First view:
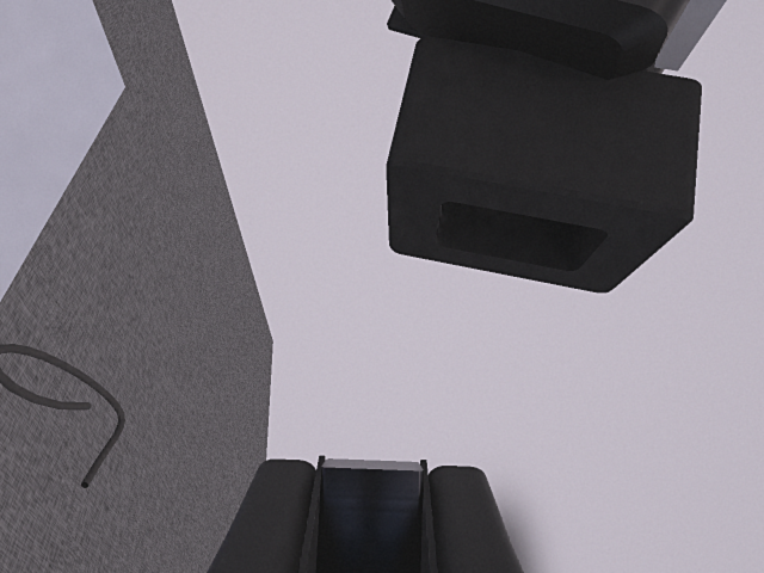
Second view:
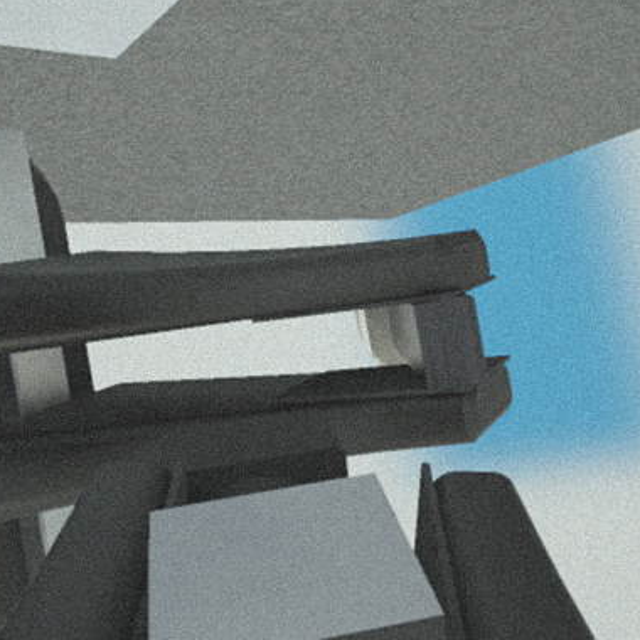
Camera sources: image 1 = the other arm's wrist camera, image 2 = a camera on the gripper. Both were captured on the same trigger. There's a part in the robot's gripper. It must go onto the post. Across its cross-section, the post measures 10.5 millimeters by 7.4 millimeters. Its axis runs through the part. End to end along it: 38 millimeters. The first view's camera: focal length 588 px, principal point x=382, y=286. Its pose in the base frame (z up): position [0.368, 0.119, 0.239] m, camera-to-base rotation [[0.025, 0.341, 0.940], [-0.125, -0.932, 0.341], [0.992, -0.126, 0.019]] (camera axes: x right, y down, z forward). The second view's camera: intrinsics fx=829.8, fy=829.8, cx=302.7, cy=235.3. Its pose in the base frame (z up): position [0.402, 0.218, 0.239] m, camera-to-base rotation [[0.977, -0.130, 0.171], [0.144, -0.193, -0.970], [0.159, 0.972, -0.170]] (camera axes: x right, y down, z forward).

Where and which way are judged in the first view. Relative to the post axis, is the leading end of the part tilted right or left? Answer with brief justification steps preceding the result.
Leading end at x=514, y=239
10 mm back along its center line: x=533, y=122
If it were straight, that would be at x=514, y=110
The difference has a component of 22.1 px right
At about 13.25 px/mm, that's 22.1 / 13.25 = 1.7 mm
Its tail end leans asin(1.7 / 10) = 10° that way, so its leading end points left
Answer: Left
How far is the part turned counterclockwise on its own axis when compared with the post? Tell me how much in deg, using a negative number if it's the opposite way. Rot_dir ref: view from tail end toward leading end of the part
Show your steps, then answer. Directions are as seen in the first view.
Across its leading end, its midline runs from x=386, y=214 to x=646, y=264
Matched to the post, that would run from x=386, y=211 to x=643, y=266
So it's rolled about 3° clockwise
Answer: -3
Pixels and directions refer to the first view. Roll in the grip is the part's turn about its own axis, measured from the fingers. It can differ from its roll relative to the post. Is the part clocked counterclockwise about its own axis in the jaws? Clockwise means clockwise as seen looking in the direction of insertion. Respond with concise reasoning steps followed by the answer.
Across its leading end, its midline runs from x=386, y=214 to x=646, y=264
Square in the fingers, that would run from x=388, y=222 to x=652, y=257
So it's rolled about 8° counterclockwise
Answer: Yes
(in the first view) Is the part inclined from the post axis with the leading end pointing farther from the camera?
No
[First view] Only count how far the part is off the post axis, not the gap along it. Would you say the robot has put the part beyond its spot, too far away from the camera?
No
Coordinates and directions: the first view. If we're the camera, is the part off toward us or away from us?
toward us
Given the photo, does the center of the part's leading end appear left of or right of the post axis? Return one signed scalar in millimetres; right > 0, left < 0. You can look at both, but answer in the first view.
11.8
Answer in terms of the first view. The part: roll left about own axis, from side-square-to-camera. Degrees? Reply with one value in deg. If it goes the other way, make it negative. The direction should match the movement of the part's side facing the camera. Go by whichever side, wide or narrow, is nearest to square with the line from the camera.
-7
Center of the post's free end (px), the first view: x=372, y=464
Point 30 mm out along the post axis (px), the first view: x=383, y=197
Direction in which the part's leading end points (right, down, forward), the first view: [-0.21, 0.93, -0.29]
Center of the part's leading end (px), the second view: x=254, y=511
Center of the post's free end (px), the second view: x=451, y=343
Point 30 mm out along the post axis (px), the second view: x=514, y=388
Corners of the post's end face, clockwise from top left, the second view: x=412, y=305, x=473, y=294, x=489, y=381, x=428, y=391
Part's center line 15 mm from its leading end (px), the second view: x=272, y=603
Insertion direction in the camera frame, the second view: [0.01, 0.00, 1.00]
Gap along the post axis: 19.2 mm
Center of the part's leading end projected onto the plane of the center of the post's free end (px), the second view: x=264, y=458
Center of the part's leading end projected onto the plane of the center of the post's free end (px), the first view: x=514, y=516
